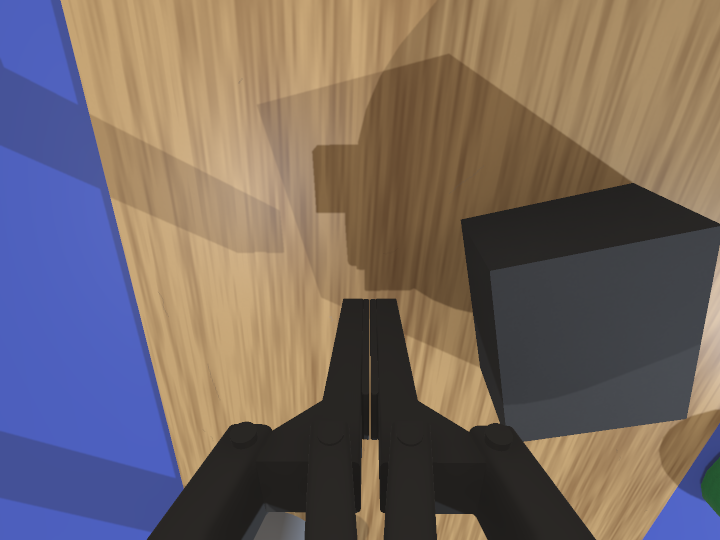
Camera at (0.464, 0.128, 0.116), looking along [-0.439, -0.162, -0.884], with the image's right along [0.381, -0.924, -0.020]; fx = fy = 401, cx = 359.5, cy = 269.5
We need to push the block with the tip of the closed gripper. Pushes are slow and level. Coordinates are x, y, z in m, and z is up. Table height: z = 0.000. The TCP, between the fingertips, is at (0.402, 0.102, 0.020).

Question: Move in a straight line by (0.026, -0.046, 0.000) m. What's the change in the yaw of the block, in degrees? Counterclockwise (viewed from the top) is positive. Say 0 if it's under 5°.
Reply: -19

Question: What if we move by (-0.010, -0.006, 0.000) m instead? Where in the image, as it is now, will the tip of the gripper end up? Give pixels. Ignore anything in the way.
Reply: (374, 350)

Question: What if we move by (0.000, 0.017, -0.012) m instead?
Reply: (320, 279)

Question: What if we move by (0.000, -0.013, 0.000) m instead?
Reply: (411, 334)
